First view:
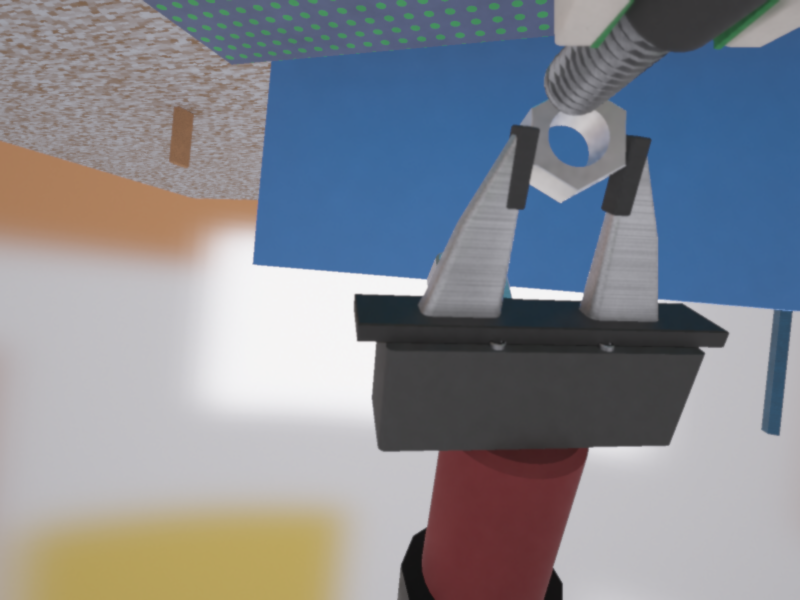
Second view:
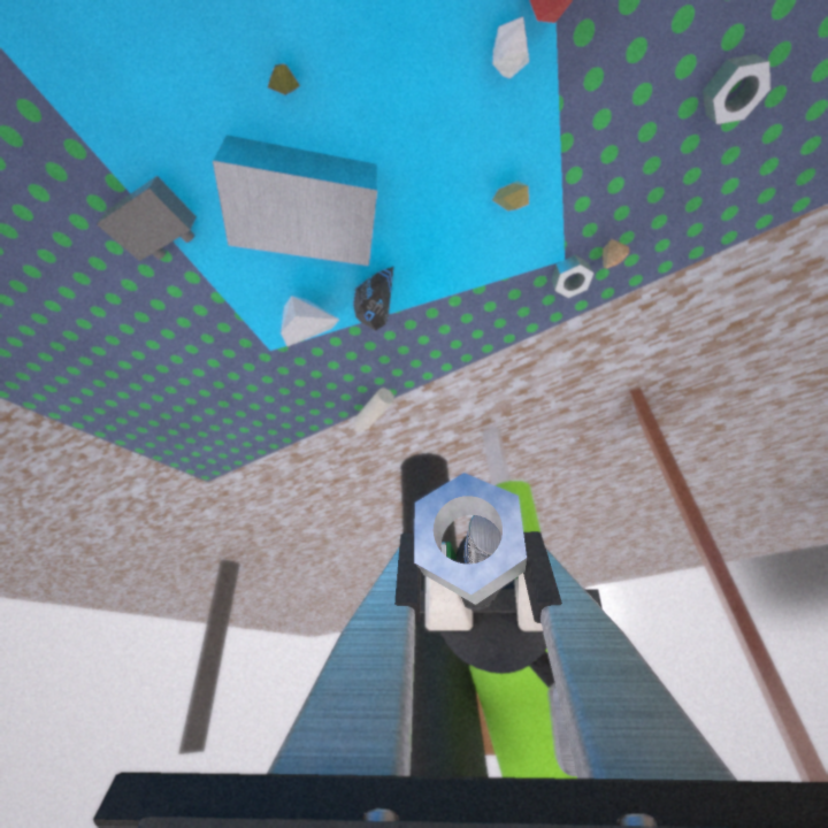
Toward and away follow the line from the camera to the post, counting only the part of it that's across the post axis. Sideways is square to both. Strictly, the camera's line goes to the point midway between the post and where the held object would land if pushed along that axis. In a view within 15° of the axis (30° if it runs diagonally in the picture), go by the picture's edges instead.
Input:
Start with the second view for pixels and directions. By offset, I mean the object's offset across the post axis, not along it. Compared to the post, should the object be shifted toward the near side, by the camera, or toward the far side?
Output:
Toward the far side, 10 mm.
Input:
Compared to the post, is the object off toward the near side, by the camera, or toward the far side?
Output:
Toward the near side, 10 mm.
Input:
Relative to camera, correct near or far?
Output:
Far
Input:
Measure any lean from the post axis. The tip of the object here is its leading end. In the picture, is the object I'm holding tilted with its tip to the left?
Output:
No
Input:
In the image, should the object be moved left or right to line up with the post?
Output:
Right
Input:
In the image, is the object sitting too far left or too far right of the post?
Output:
Left
